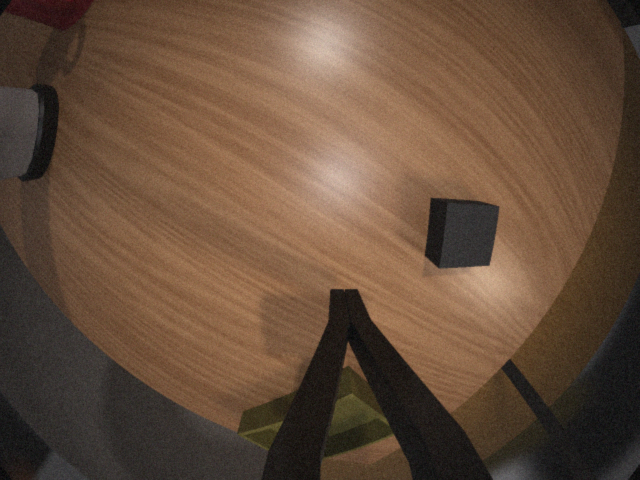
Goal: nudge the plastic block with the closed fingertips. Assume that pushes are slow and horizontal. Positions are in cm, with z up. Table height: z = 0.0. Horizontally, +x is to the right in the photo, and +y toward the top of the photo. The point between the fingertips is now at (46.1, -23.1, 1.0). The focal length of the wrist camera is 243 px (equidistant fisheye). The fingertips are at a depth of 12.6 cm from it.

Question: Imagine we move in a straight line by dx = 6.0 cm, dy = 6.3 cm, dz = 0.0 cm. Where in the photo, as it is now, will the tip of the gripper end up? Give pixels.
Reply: (461, 183)

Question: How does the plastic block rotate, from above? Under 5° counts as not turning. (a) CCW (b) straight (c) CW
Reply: c
